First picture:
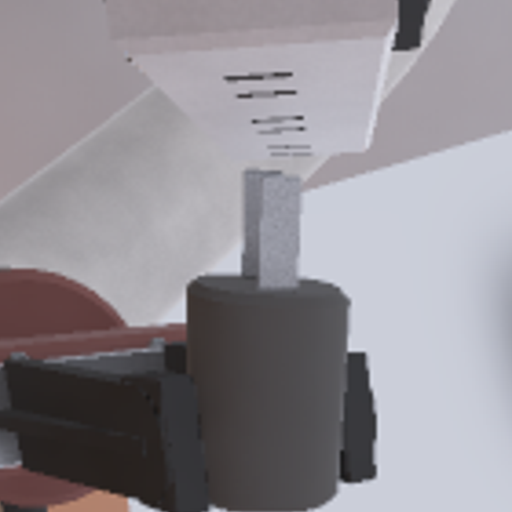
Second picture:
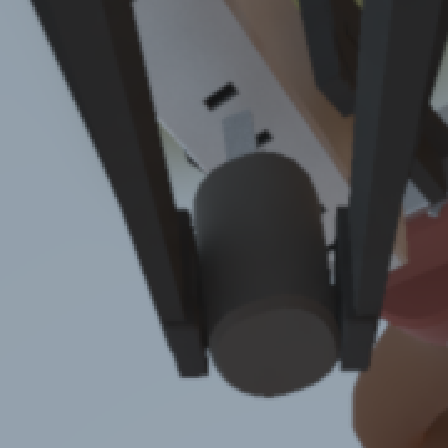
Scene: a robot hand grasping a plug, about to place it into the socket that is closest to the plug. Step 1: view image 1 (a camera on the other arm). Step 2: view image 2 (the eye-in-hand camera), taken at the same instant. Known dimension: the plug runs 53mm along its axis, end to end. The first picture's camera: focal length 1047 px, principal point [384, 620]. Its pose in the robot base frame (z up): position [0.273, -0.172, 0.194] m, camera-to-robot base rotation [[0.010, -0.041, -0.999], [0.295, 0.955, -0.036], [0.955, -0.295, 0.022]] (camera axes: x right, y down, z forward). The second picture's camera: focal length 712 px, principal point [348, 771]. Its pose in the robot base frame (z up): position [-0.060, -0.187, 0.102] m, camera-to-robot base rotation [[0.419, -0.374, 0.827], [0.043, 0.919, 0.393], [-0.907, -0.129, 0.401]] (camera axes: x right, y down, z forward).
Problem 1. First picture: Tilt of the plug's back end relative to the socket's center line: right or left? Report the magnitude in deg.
8° left
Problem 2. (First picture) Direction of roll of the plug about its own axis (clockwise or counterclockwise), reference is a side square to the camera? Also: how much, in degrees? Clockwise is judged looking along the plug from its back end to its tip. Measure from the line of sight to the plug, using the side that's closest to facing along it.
12° clockwise
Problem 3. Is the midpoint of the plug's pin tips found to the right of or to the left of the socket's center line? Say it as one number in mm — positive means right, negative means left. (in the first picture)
-1.8
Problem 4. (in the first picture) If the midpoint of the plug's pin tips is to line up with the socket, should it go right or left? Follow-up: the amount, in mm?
1.8 mm right
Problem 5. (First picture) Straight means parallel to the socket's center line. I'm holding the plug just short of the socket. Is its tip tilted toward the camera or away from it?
Toward the camera.
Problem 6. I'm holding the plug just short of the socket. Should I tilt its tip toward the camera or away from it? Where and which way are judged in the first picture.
Away from the camera.
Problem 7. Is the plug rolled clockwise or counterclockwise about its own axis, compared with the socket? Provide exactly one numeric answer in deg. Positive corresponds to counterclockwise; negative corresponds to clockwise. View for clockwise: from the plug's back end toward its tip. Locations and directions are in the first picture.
-15
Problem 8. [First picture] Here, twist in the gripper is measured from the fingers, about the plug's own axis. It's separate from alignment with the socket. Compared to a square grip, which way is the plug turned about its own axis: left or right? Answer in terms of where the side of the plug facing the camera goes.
Left
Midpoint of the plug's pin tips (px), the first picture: [272, 172]
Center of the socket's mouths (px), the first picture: [279, 125]
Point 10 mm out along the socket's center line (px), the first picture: [286, 193]
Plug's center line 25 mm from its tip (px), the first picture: [267, 332]
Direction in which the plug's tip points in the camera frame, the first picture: [0.08, -0.90, -0.43]
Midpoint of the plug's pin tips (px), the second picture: [248, 146]
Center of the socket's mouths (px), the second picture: [239, 120]
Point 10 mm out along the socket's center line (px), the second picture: [242, 165]
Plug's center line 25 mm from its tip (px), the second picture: [261, 240]
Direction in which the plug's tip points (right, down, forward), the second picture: [-0.14, -0.97, 0.20]
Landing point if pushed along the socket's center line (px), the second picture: [246, 116]
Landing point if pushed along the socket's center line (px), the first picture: [267, 126]
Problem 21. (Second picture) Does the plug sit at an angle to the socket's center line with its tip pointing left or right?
Left
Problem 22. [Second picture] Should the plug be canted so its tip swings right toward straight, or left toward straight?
Right
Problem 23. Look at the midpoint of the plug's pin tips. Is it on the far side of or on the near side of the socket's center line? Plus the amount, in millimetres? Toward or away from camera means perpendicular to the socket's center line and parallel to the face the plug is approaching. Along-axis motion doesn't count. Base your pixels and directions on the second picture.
1.0 mm to the near side
